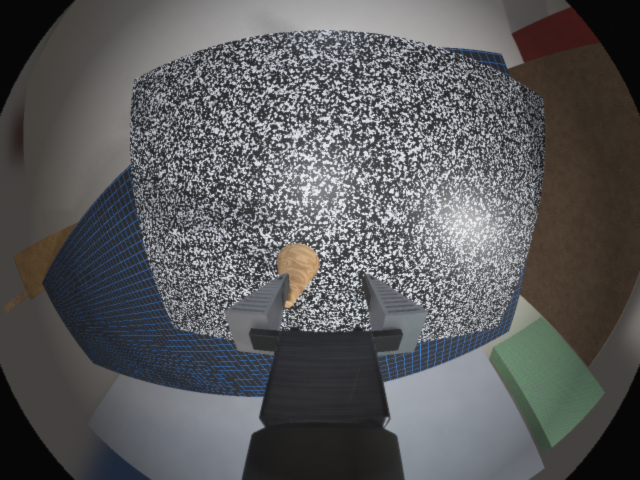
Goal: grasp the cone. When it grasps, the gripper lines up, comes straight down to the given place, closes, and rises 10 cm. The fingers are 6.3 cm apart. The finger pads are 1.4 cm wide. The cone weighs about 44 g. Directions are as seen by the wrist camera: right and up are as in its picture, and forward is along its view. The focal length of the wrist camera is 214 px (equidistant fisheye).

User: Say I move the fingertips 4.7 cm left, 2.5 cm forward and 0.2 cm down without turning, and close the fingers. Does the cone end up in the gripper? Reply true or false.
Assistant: false
